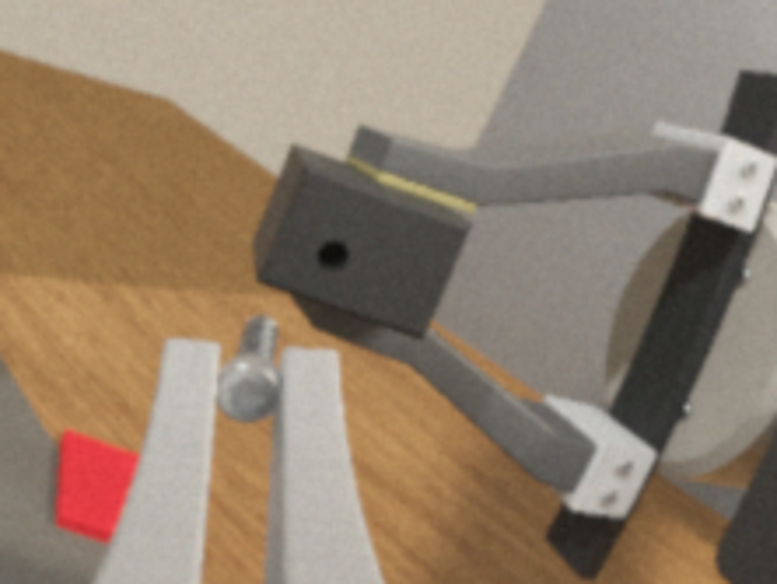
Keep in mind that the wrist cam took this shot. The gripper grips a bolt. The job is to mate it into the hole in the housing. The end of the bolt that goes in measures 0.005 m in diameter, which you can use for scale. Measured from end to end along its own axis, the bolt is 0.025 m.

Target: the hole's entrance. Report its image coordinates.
(333, 256)
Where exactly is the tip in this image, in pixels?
(260, 331)
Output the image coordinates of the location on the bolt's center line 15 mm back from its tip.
(253, 366)
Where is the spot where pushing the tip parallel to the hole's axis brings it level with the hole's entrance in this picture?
(256, 282)
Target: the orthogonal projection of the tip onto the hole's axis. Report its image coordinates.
(354, 299)
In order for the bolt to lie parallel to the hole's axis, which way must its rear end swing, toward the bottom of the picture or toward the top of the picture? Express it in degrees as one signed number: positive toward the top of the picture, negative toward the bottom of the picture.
1
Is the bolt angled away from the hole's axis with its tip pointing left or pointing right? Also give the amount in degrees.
right, 5°
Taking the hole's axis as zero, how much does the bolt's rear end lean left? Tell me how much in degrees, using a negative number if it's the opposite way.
5
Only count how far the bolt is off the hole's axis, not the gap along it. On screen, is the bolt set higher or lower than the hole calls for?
lower
